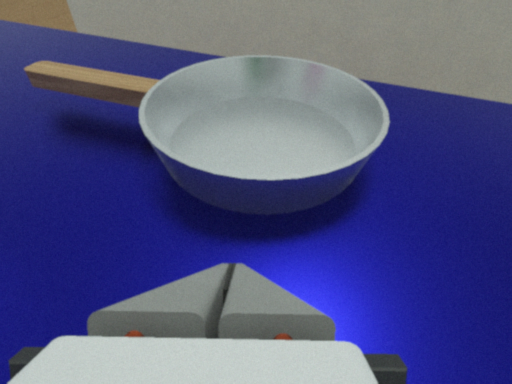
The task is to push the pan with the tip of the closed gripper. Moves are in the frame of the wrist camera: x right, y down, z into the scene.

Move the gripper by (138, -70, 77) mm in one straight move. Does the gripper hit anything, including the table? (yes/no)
no
